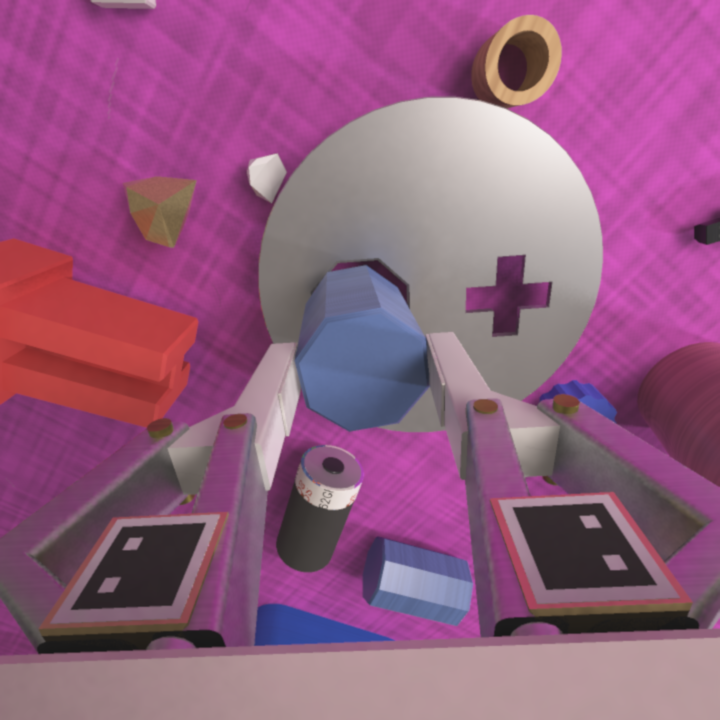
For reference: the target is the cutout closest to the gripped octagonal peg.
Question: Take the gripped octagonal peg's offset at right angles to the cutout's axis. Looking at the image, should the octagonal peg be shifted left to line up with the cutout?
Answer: No
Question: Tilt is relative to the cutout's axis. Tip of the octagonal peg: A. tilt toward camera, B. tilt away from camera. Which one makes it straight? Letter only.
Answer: A
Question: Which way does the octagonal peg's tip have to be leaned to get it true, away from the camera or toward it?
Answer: Toward
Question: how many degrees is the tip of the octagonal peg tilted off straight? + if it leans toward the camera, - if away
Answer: -3°
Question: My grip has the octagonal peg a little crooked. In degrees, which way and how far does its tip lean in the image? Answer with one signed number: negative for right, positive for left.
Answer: 4°
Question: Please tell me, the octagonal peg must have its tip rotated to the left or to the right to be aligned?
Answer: To the right.
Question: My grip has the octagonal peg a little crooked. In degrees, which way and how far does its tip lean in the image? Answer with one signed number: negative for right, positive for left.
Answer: 4°
